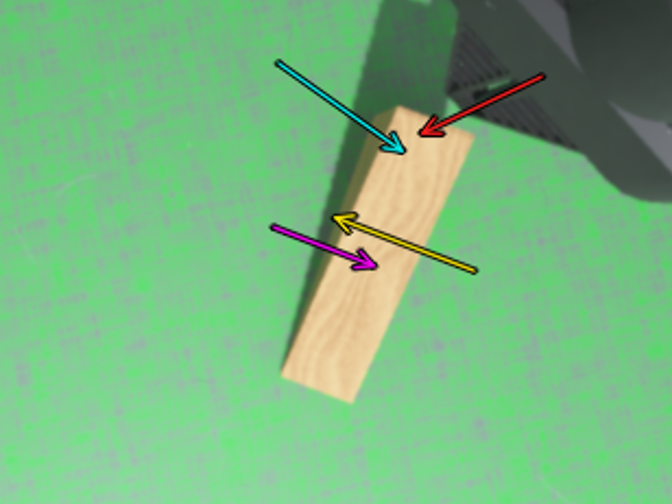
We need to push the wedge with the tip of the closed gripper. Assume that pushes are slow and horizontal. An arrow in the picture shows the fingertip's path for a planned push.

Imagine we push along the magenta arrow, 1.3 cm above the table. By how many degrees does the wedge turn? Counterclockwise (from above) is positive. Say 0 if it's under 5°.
28
